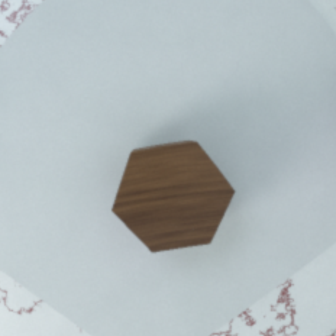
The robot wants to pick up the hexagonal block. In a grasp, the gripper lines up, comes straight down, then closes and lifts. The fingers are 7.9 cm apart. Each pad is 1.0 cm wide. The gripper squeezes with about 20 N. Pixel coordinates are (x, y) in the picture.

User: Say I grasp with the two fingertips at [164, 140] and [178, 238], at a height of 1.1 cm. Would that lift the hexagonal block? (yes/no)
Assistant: yes
